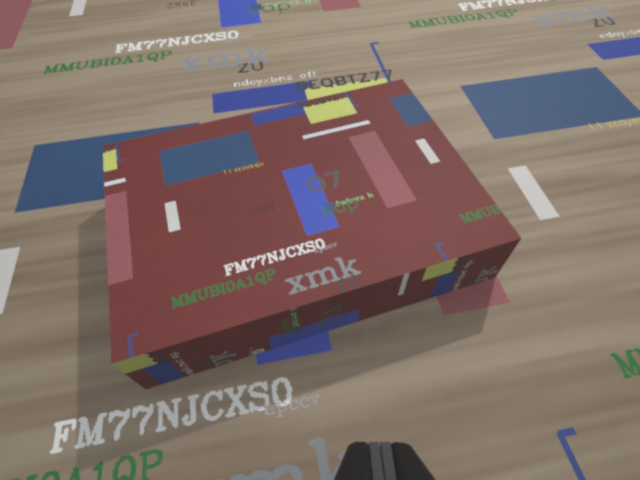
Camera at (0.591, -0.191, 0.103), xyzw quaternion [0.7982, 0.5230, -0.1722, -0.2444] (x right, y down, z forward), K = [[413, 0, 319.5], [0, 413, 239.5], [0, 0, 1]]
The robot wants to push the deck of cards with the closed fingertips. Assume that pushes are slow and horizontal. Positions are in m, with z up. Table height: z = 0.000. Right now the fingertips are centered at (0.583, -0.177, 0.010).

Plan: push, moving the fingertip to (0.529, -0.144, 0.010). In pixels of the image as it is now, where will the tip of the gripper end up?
(391, 209)

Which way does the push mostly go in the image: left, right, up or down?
up

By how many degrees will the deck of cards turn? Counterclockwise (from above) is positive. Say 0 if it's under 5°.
25

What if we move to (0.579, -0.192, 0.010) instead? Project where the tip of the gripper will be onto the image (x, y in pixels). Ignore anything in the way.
(304, 464)
